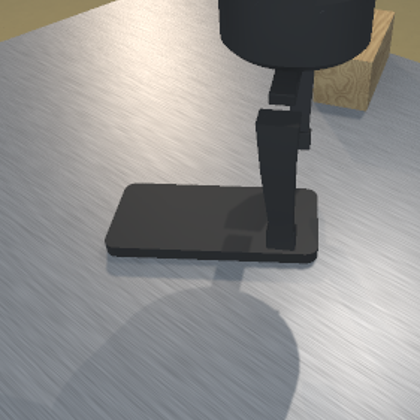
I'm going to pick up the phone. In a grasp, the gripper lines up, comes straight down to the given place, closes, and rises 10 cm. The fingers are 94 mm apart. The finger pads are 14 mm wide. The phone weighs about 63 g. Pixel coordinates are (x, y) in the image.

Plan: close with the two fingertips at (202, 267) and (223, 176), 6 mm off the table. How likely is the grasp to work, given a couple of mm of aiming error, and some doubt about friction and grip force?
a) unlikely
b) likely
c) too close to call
c
